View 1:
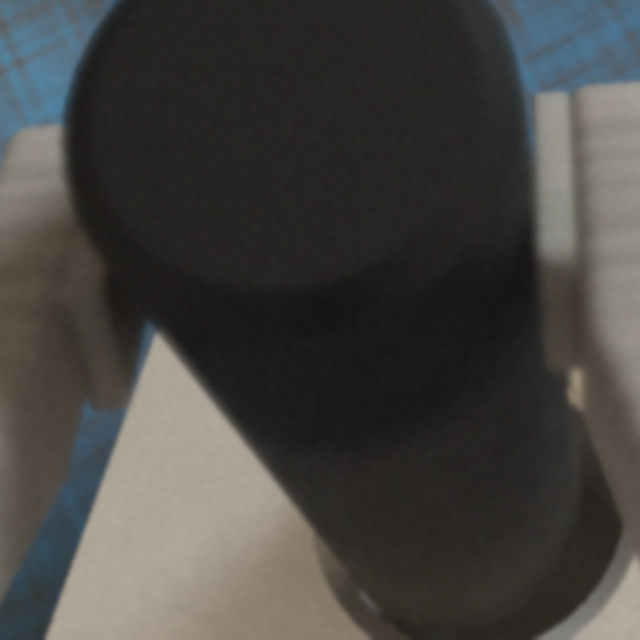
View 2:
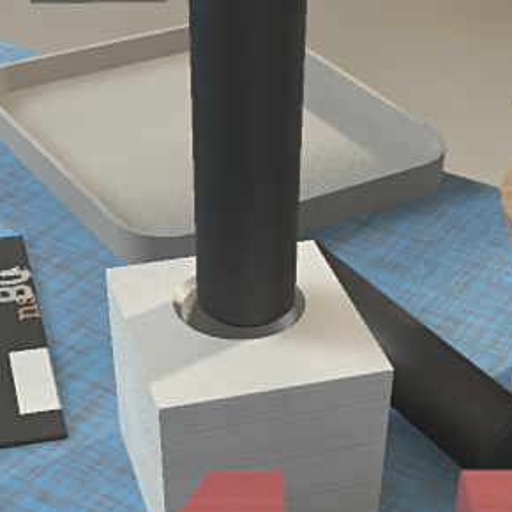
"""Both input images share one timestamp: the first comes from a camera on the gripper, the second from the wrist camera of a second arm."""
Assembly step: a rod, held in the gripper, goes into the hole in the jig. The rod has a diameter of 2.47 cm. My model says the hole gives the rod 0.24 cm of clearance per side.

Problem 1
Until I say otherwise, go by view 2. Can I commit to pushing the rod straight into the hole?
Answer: Yes. It's lined up and straight, so guide it straight in.
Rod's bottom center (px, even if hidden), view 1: [459, 503]
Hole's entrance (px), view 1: [479, 495]
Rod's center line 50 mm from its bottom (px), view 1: [406, 378]
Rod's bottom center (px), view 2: [246, 304]
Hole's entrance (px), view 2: [239, 301]
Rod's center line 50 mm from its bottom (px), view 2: [247, 112]
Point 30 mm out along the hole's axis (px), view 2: [239, 192]
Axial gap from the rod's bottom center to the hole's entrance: 0.2 mm
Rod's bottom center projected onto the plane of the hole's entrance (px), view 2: [246, 304]
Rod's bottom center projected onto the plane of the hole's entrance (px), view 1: [459, 504]
